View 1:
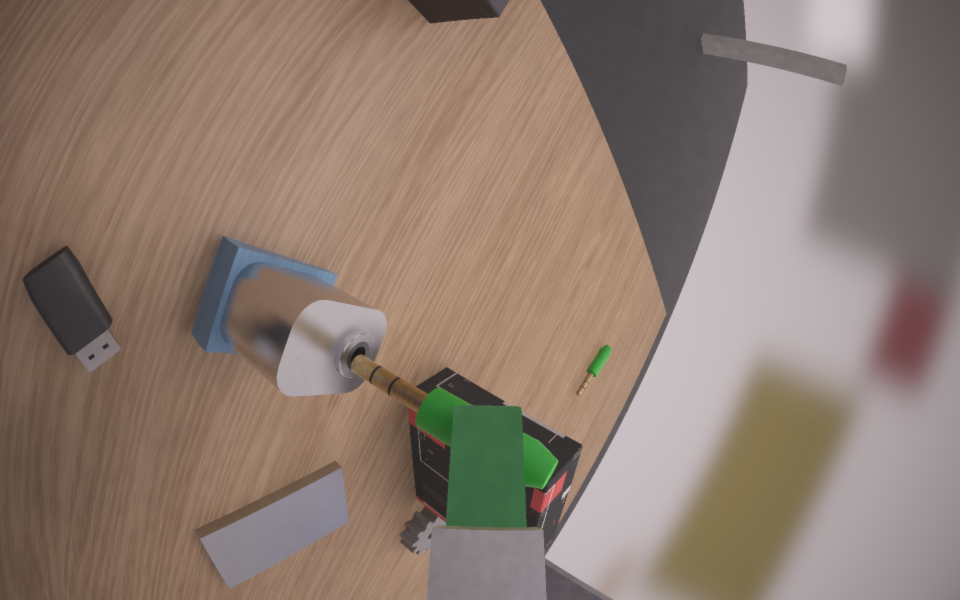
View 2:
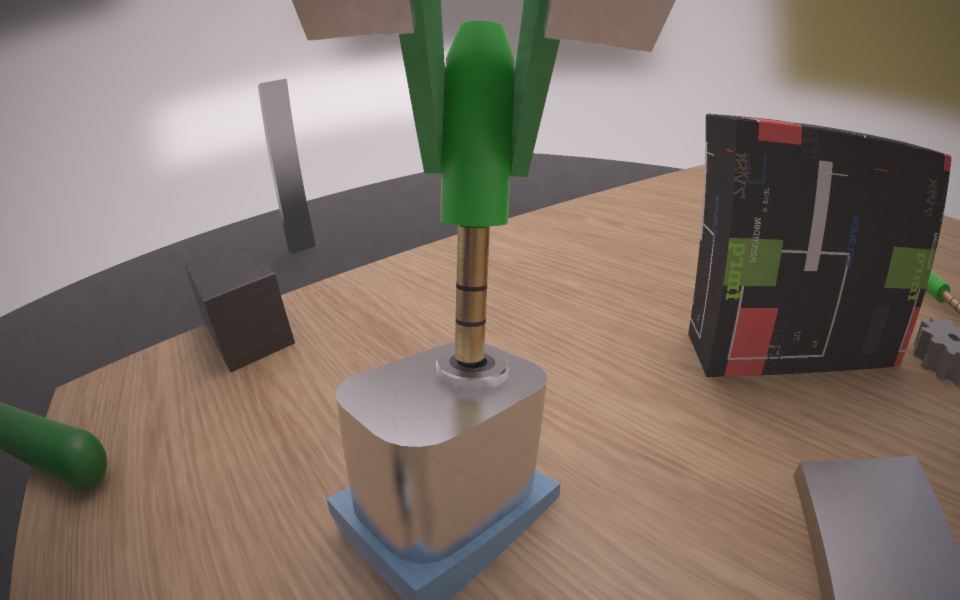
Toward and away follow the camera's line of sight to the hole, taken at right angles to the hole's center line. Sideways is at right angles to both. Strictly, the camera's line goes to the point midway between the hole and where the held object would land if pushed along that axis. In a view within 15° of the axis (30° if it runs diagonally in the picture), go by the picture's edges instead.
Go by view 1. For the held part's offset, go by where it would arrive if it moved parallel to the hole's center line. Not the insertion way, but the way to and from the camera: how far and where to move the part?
1.8 mm farther from the camera
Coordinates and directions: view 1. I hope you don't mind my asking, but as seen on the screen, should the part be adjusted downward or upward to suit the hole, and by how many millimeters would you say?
Upward, 2.1 mm
